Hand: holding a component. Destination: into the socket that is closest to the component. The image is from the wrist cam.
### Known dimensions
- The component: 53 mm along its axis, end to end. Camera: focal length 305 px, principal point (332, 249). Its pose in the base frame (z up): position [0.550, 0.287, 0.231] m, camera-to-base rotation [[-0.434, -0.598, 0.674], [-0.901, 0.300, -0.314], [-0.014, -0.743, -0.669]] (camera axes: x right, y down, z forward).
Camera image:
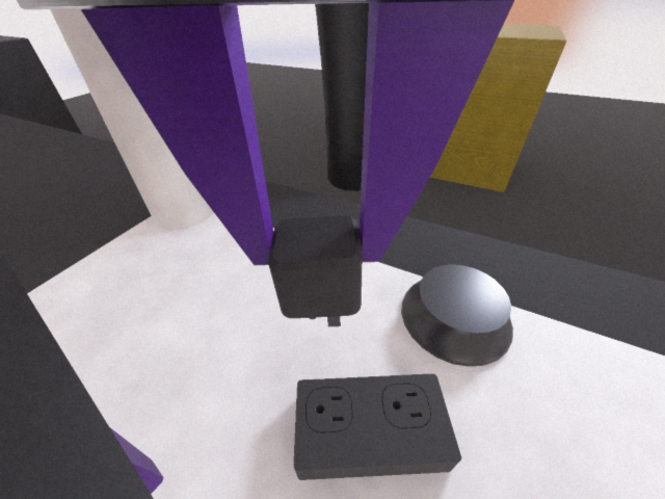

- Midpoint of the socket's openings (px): (328, 408)
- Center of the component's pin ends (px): (324, 315)
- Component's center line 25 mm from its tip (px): (320, 283)
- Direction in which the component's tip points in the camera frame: [0.05, 0.74, 0.67]
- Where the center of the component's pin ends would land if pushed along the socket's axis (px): (327, 384)
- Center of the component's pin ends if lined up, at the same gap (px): (325, 343)
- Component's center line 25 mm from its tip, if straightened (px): (322, 283)
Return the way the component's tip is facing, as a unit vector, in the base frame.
[-0.01, -0.03, -1.00]
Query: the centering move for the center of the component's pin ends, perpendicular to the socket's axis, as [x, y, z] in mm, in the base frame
[-14.7, 6.0, 0.0]
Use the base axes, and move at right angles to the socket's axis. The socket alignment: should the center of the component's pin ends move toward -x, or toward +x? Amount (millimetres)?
15 mm -x
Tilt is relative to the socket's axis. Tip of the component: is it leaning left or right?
Right.
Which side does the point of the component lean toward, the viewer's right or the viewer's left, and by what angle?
The viewer's right, 2°
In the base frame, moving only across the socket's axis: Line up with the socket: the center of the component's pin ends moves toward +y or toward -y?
+y
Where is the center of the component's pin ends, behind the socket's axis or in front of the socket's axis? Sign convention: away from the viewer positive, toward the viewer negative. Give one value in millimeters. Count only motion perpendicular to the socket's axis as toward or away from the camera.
16
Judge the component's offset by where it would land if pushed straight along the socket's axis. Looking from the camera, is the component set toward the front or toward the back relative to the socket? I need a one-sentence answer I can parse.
It is set toward the back.
